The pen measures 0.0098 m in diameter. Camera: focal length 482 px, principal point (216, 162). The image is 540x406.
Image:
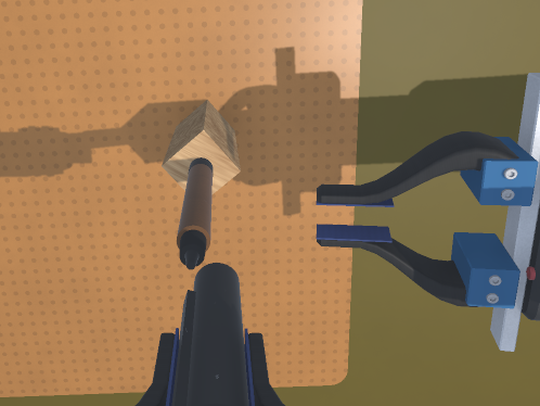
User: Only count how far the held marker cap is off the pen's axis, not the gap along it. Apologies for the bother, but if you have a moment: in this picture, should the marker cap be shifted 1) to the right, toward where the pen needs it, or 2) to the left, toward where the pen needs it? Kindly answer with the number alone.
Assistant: 2
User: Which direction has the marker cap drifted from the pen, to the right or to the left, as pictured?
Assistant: It has drifted to the right.
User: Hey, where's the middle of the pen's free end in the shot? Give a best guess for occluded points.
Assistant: (190, 266)
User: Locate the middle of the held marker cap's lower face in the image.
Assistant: (216, 282)
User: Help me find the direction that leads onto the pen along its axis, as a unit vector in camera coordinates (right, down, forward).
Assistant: [0.00, -0.29, 0.96]
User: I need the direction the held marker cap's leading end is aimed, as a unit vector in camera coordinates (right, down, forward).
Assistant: [0.00, -0.28, 0.96]
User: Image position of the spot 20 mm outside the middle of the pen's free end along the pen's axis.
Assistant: (187, 299)
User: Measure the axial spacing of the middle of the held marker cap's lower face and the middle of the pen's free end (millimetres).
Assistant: 9 mm
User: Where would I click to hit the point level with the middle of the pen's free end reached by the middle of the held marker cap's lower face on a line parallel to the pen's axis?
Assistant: (216, 268)
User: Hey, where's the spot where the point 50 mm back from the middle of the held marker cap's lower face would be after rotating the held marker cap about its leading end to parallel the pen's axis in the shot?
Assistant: (216, 404)
